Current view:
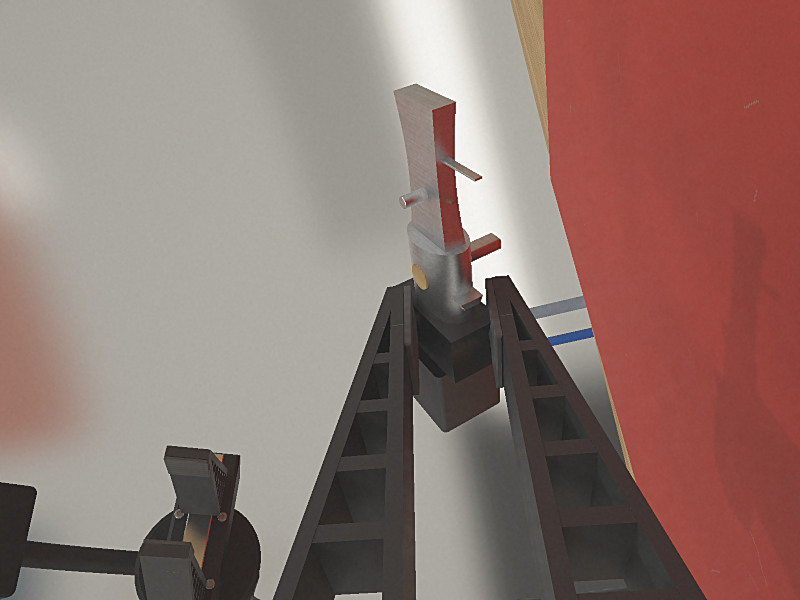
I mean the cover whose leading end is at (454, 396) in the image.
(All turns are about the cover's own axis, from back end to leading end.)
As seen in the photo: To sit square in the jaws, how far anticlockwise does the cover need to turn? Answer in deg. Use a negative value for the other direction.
-30

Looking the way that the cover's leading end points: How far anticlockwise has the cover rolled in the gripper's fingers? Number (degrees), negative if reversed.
30

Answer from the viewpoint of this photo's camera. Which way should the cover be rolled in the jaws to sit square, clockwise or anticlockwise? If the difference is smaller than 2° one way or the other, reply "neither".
Clockwise
